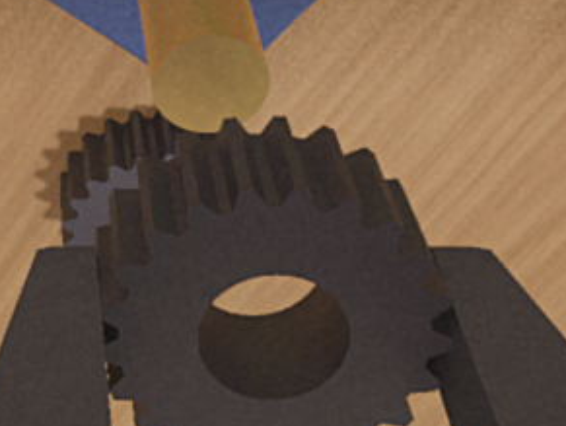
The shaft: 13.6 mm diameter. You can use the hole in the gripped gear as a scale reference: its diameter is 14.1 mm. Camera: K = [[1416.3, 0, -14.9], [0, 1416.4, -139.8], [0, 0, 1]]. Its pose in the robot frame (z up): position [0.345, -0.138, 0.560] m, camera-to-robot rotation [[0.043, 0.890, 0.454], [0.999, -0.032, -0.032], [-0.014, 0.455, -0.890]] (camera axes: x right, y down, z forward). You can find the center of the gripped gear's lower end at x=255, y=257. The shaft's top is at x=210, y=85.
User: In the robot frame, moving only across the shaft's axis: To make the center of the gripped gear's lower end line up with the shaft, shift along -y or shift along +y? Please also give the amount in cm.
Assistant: -y, 0.15 cm

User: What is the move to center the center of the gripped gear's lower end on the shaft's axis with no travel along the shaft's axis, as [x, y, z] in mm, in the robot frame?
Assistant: [-3.9, -1.5, 0.0]

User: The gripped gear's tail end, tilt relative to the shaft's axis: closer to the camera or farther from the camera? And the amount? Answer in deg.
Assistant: closer, 7°

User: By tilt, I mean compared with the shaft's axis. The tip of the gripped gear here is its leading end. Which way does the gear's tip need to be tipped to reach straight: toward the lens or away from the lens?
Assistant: Toward the lens, by 7°.

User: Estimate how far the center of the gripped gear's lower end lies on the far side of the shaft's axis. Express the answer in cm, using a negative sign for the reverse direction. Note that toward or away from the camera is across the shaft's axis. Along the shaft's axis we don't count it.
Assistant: +0.41

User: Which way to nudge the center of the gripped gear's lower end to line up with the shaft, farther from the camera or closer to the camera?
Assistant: closer

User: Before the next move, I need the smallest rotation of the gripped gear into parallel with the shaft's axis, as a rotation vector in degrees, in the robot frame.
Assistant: [-1, 7, 0]

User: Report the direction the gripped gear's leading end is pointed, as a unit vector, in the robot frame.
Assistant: [0.12, 0.02, -0.99]

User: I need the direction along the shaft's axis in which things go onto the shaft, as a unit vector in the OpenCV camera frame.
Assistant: [0.01, -0.46, 0.89]

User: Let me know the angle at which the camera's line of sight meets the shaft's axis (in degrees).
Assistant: 37°

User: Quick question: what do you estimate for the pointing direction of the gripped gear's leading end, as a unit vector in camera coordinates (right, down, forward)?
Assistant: [0.04, -0.35, 0.94]

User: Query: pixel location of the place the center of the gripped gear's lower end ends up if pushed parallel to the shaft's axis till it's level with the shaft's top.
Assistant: x=222, y=111

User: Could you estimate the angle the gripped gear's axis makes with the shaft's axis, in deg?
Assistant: 7°
